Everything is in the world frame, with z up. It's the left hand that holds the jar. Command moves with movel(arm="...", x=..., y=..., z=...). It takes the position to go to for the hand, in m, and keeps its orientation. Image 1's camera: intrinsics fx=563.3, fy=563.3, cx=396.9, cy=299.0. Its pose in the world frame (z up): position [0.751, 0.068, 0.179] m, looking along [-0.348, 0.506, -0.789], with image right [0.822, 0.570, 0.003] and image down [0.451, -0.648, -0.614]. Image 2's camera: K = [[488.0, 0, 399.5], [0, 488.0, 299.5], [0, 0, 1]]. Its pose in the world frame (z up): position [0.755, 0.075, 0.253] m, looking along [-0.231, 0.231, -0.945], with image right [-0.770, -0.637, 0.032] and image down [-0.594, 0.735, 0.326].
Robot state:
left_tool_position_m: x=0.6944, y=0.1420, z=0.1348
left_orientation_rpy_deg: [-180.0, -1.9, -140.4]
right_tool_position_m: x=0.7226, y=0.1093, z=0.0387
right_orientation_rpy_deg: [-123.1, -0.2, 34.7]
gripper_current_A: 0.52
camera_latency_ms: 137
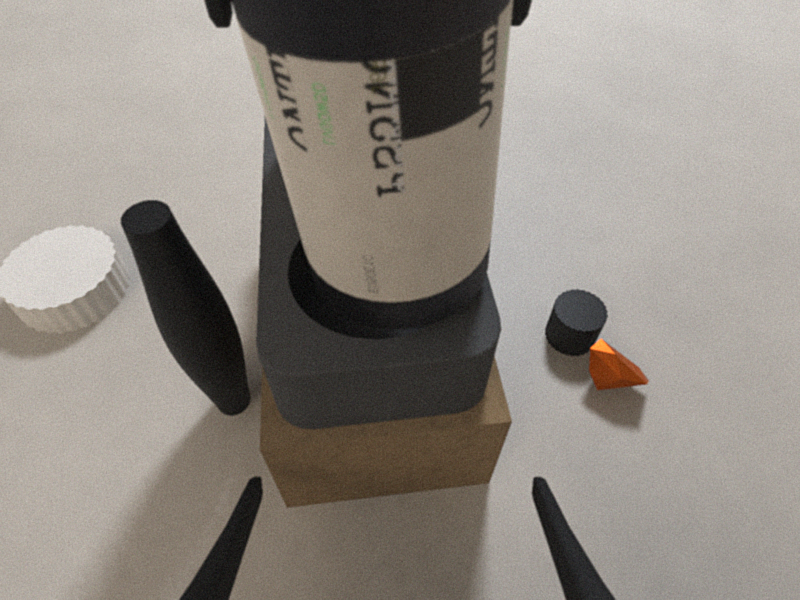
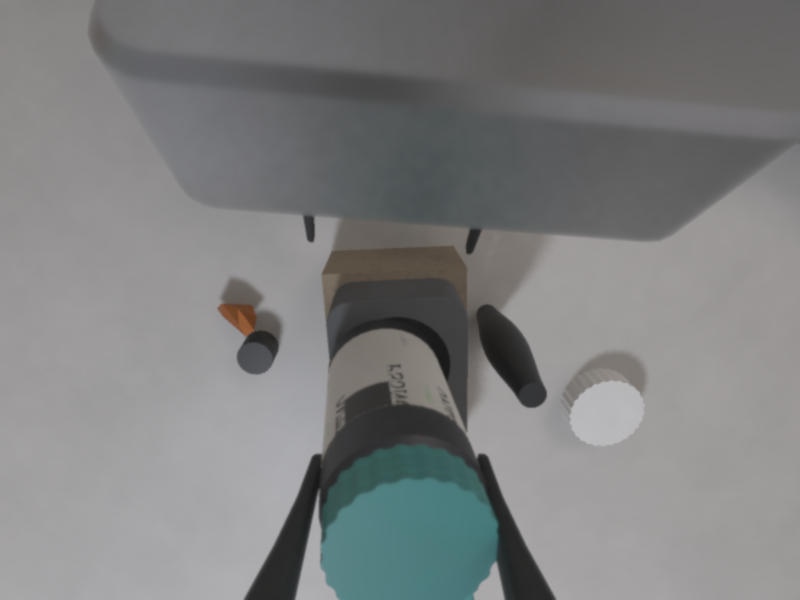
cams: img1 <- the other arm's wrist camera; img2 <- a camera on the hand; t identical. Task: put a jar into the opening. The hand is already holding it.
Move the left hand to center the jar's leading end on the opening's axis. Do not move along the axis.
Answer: movel(arm="left", x=0.6888, y=0.1394, z=0.1348)
